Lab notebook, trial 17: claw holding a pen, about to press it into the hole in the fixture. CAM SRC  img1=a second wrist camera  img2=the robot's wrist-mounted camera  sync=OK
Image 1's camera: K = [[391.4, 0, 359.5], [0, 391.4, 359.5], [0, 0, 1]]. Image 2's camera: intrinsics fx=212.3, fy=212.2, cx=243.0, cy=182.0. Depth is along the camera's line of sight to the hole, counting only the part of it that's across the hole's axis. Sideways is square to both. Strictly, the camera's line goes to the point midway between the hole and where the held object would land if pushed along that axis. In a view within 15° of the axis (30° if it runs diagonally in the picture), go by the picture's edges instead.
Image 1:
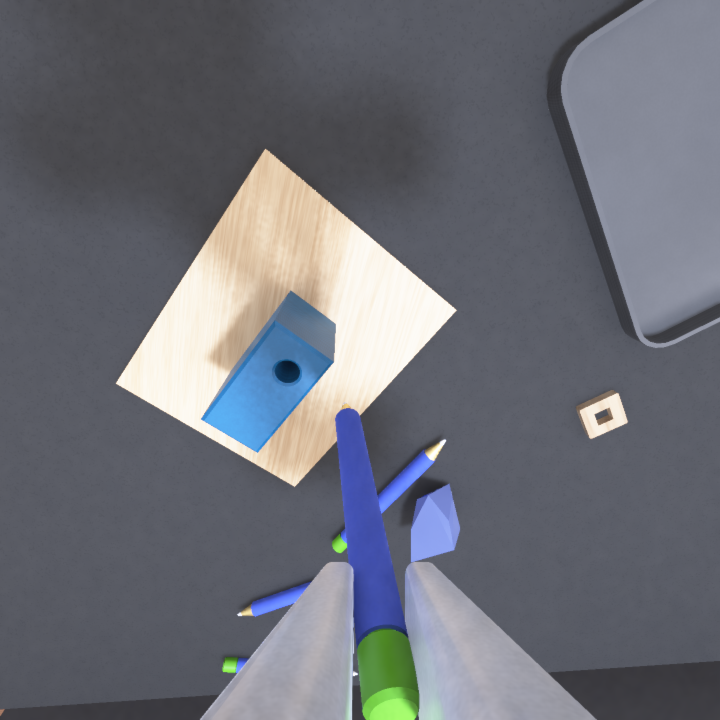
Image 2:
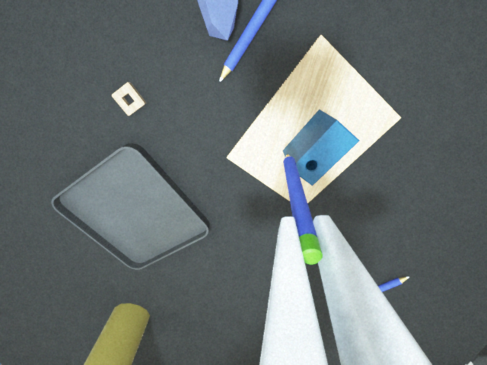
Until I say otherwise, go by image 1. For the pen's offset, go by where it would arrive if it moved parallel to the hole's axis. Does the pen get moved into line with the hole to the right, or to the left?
left

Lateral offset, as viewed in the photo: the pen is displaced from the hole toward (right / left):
Right

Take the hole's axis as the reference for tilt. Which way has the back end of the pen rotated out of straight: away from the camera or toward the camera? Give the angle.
Toward the camera, 3.6°

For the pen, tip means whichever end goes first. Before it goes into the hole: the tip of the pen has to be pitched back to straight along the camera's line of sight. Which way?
Toward the lens

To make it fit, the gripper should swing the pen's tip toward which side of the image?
Right

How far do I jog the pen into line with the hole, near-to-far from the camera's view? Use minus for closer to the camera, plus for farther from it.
-8.9 mm
